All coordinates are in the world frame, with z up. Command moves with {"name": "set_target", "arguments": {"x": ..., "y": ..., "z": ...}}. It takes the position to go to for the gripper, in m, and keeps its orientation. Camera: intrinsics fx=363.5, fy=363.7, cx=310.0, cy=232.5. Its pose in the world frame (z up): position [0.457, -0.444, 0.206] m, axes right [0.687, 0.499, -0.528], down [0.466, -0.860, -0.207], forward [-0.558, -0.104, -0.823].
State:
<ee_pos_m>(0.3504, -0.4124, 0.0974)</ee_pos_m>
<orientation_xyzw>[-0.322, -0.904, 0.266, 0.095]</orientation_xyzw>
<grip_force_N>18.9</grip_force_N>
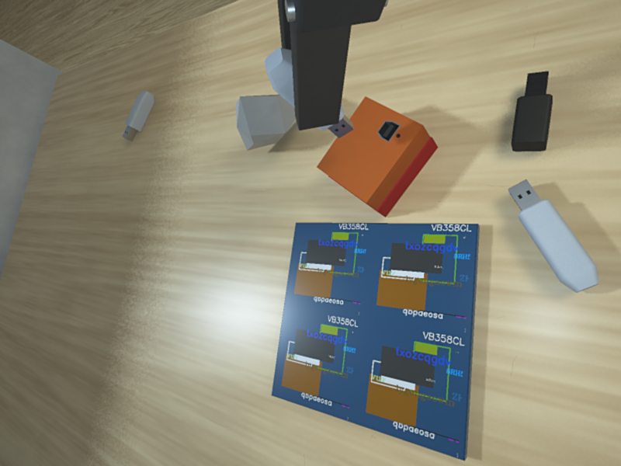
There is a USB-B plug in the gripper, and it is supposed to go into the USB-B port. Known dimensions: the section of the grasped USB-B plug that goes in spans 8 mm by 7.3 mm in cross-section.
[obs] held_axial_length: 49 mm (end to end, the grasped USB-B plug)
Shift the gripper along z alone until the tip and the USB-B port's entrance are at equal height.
{"name": "set_target", "arguments": {"x": 0.3504, "y": -0.4124, "z": 0.0771}}
